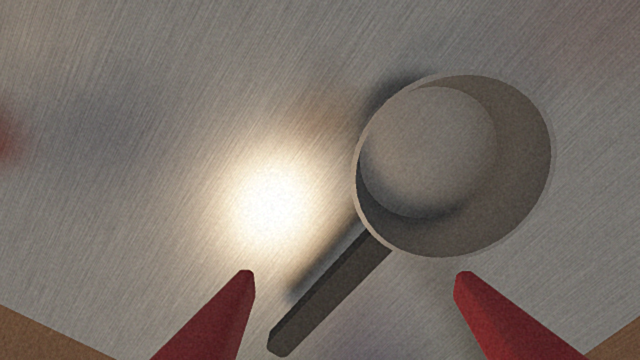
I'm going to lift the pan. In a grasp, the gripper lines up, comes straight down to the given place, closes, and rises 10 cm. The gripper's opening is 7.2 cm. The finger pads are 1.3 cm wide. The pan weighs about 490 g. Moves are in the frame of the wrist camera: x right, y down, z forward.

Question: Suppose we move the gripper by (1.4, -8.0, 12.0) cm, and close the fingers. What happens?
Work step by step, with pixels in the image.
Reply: Open fingertips: (307, 126) and (400, 125)
Their height above the table: 1.0 cm
Way in: clear.
The fingers overlap it by 4.2 cm from their tips.
Width at the pads: 1.4 cm
Once gripped, the pads press on it about 30° from head-on.
Weight: about 490 g
Center of mass: (423, 173), 6.0 cm horizontally from the middle of where it's gripped
That's more twist than the pads can resist.
Answer: It swings in the fingers, since they grip too far from its center of mass.
